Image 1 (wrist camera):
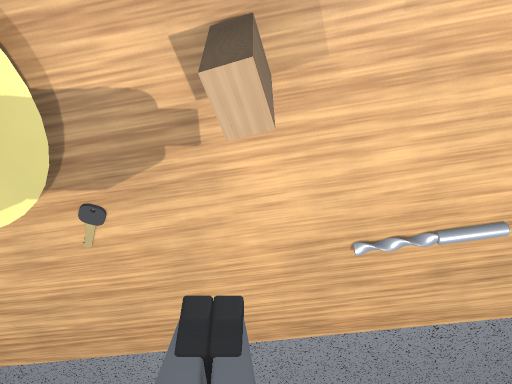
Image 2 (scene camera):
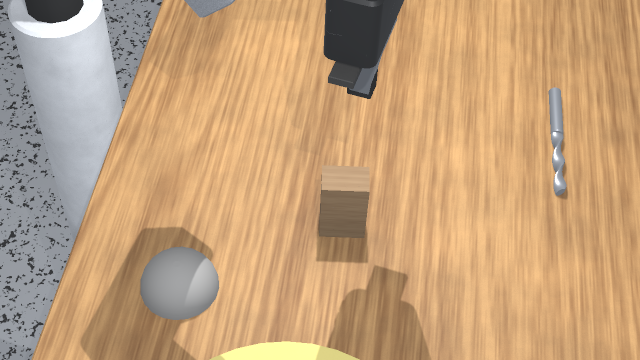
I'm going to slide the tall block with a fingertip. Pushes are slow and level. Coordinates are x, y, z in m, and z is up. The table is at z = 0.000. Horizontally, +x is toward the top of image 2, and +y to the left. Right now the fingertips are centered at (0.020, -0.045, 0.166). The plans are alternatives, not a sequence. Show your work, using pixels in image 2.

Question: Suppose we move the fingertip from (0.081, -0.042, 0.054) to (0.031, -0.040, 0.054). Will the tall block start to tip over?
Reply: Center of mass: (343, 202)
Path: (346, 132) to (345, 178)
The push is 0.054 m up, and the edge of the base is 0.013 m past the center of mass.
Tipping takes table friction over about 0.2, and most tables have more.
Answer: Yes

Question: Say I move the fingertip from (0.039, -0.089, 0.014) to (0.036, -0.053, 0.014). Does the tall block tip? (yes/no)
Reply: Center of mass: (343, 202)
Path: (402, 203) to (358, 205)
The push is 0.014 m up, and the edge of the base is 0.022 m past the center of mass.
Tipping takes table friction over about 1.6, and most tables have less.
Answer: no

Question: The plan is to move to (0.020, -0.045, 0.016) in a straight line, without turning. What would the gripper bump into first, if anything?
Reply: Path of the gripper's tip: (361, 89) to (349, 218)
Height above the table: 0.166 m to 0.016 m
After 0.105 m, a finger hits the tall block at (362, 187).
Answer: The tall block
